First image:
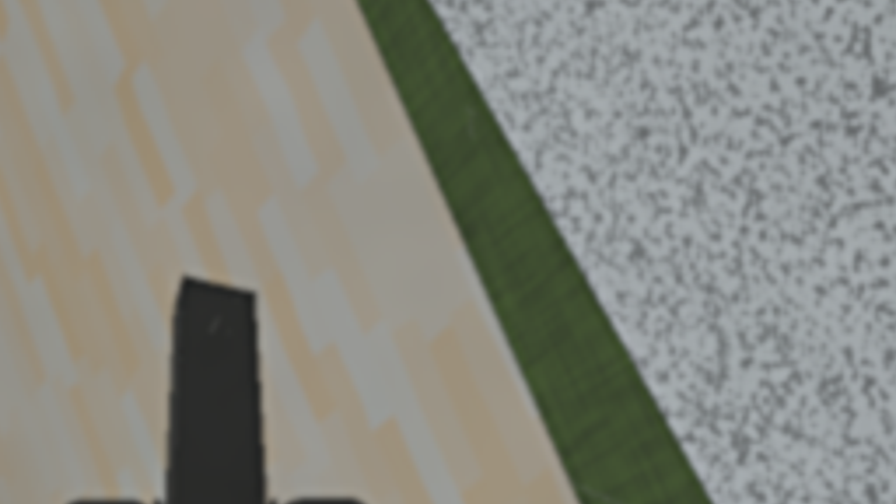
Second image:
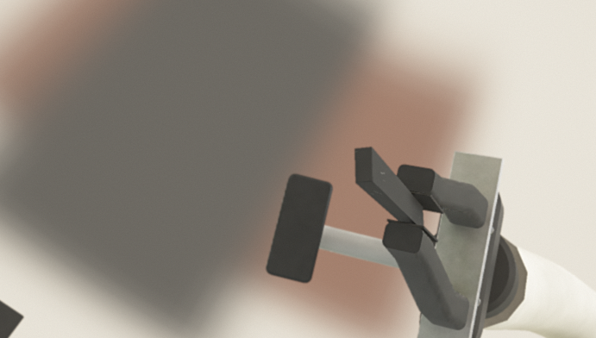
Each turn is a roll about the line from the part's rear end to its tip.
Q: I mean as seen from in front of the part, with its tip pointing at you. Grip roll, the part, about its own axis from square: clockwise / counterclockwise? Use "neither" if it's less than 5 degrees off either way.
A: counterclockwise
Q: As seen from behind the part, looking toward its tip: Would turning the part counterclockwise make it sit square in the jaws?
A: yes
